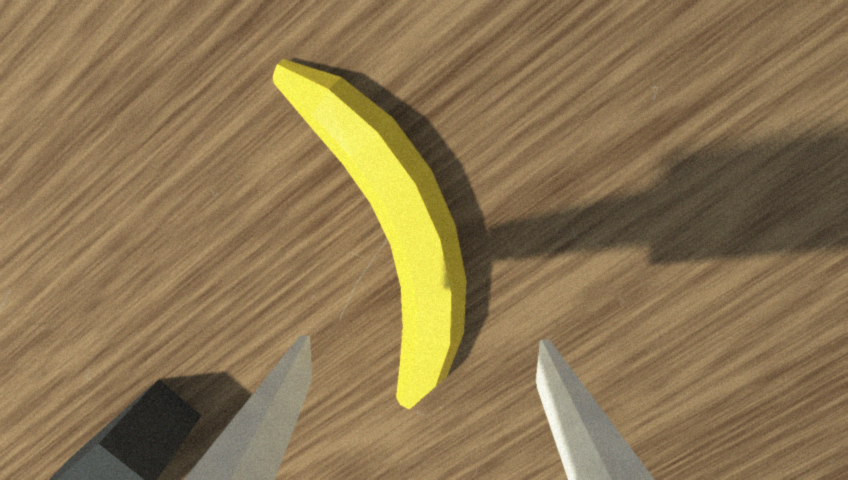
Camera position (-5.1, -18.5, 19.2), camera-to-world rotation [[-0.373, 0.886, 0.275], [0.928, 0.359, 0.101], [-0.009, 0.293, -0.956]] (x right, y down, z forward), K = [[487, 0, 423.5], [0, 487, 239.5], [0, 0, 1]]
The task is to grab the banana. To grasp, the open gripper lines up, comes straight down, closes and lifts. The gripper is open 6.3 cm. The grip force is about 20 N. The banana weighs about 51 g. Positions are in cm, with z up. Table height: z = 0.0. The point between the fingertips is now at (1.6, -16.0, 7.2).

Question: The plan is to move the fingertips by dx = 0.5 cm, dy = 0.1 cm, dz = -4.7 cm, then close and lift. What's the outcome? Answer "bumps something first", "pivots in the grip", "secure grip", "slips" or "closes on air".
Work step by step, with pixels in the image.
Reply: Open fingertips: (339, 302) and (508, 304)
Their height above the table: 2.5 cm
Way in: clear.
Between the pads: nothing. They close 0.2 cm short of it.
Answer: closes on air
